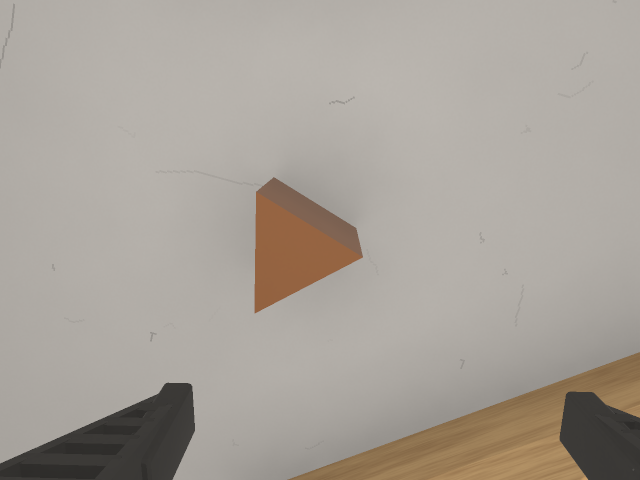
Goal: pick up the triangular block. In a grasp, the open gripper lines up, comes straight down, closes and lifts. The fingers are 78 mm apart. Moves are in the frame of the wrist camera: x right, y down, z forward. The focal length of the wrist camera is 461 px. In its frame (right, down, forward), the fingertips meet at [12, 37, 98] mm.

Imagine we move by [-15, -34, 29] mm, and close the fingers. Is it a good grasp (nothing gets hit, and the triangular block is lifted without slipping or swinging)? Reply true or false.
true

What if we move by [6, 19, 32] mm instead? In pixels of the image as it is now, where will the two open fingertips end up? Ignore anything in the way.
[245, 434] and [521, 441]

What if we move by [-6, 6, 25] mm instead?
[197, 394] and [488, 401]
